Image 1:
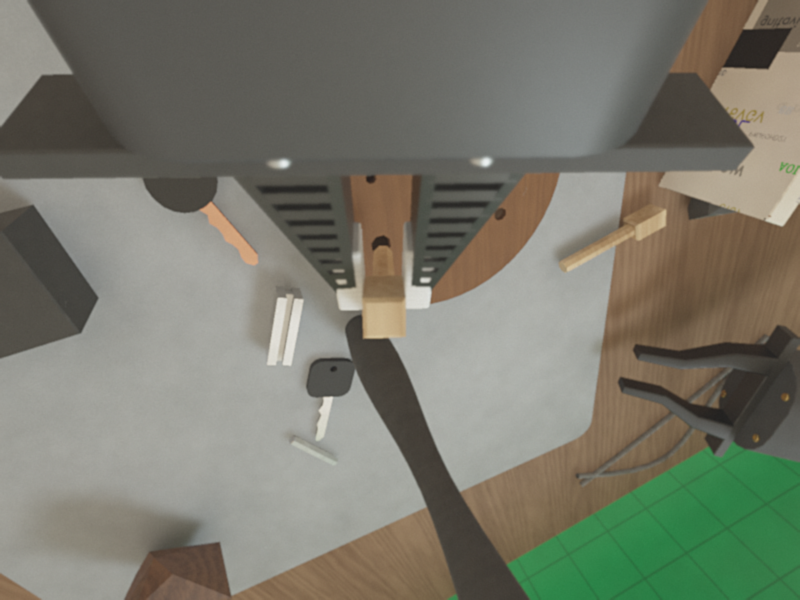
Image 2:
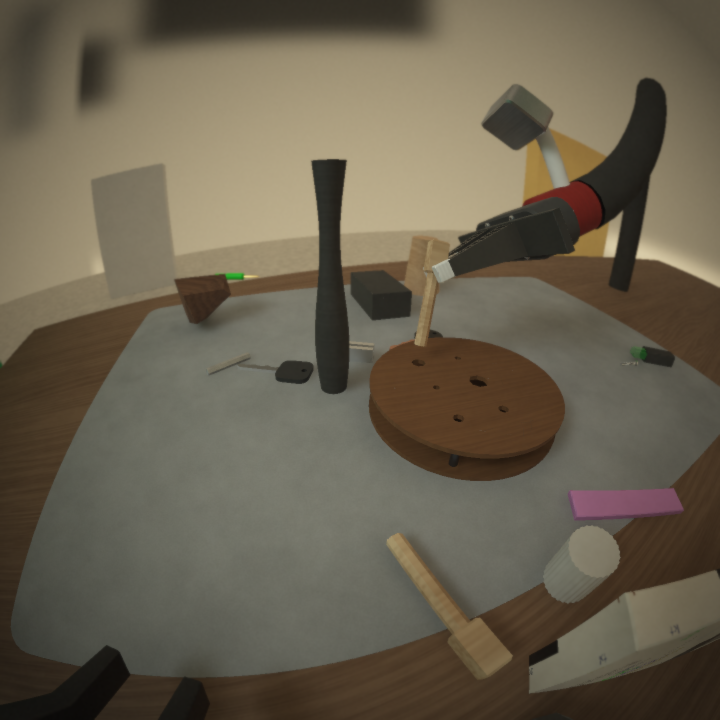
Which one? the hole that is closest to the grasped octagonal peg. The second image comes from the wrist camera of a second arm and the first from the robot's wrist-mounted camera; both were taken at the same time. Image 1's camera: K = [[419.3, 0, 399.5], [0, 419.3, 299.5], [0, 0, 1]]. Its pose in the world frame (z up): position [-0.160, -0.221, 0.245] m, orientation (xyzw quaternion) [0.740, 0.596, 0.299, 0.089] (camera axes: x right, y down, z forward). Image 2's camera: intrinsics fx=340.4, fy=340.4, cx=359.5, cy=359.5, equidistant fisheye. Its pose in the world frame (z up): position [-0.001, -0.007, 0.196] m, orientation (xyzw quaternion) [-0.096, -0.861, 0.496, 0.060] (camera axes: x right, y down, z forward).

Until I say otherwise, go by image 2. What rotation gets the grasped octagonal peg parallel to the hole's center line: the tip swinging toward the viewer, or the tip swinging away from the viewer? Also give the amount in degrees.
Away, 20°
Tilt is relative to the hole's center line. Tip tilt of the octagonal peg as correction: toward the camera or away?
As correction, the tip should be tilted 20° away from the camera.
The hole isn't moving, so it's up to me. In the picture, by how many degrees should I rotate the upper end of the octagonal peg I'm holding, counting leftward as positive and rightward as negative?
5°
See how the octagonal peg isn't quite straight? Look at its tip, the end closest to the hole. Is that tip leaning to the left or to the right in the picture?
Left
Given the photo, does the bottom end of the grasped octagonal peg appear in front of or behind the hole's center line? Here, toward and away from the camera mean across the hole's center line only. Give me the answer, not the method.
Behind
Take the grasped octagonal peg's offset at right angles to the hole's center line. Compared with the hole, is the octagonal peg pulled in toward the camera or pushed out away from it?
Pushed out
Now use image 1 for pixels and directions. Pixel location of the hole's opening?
(381, 245)
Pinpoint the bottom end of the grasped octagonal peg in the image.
(383, 254)
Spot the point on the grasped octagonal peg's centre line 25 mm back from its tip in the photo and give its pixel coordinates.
(383, 272)
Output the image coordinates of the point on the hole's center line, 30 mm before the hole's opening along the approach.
(405, 275)
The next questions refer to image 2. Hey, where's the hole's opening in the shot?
(418, 362)
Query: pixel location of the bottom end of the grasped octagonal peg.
(420, 345)
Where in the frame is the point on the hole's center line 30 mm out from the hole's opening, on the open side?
(422, 320)
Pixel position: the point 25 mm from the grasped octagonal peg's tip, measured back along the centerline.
(427, 306)
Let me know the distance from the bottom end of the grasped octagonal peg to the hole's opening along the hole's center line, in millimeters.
11 mm
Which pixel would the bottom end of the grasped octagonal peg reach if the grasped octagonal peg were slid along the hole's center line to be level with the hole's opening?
(418, 360)
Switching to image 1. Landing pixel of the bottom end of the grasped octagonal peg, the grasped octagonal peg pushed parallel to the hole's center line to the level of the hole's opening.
(375, 244)
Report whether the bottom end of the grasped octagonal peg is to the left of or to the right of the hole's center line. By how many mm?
Left, 3 mm
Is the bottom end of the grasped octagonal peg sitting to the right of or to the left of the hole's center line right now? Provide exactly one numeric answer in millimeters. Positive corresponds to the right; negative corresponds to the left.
-3
